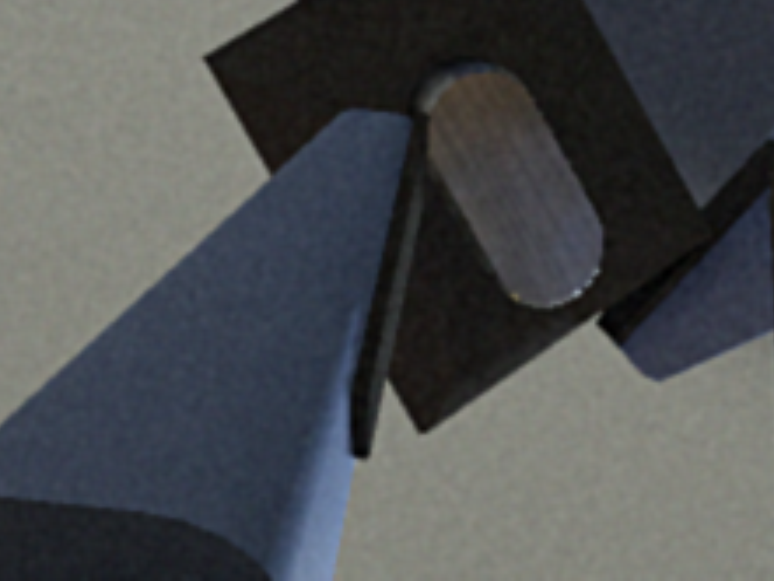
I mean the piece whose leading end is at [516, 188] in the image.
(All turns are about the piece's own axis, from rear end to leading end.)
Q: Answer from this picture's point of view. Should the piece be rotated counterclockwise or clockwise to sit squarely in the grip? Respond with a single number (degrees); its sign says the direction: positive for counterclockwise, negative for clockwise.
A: +12
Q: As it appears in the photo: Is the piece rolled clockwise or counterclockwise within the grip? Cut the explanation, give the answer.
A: clockwise
